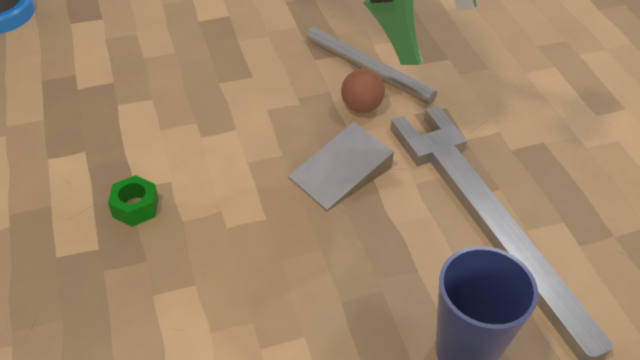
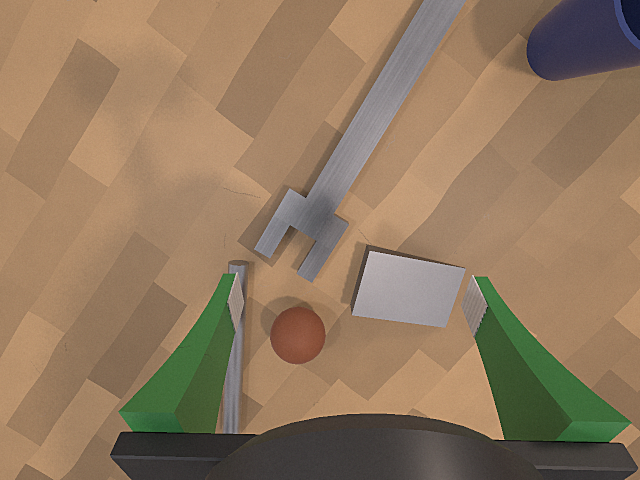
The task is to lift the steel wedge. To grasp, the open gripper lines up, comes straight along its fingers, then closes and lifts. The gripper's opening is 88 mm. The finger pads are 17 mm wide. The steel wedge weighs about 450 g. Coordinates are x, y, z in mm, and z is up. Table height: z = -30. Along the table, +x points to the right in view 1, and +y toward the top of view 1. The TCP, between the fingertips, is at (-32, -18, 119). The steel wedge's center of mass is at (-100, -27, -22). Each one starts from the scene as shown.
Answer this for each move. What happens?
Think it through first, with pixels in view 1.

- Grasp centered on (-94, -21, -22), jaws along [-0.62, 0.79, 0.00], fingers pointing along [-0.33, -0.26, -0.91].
Open fingertips: (326, 132) and (385, 184)
Their height above the table: 8 mm
Way in: clear.
The fingers overlap it by 17 mm from their tips.
Width at the pads: 55 mm
Once gripped, the pads press on it head-on.
Weight: about 450 g
Center of mass: (349, 162)
The pads can hold that.
Answer: It's held firmly, and lifts cleanly.

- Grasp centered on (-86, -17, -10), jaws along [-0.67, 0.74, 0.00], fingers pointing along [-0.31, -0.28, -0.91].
Open fingertips: (332, 122) and (397, 171)
Their height above the table: 20 mm
Way in: clear.
The fingers overlap it by 5 mm from their tips.
Width at the pads: 54 mm
Once gripped, the pads press on it head-on.
Weight: about 450 g
Center of mass: (349, 162)
The pads can hold that.
Answer: It's held firmly, and lifts cleanly.

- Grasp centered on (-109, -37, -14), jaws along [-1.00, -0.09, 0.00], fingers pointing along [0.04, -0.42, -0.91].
Open fingertips: (293, 167) and (387, 162)
Their height above the table: 16 mm
Way in: a finger hits the steel wedge at (386, 148).
Answer: A finger hits the steel wedge on the way in.

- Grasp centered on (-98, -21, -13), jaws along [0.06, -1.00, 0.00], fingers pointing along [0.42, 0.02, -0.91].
Open fingertips: (347, 119) and (355, 185)
Their height above the table: 17 mm
Way in: clear.
The fingers overlap it by 4 mm from their tips.
They meet a corner or a slope.
That's too steep for friction to hold.
Answer: It slips out of the fingers as they lift.

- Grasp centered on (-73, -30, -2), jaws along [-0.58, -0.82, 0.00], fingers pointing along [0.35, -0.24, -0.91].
Open fingertips: (352, 178) and (403, 124)
Their height above the table: 28 mm
Way in: clear.
Between the pads: nothing. They close 3 mm short of it.
Answer: The fingers miss it, and close on air.
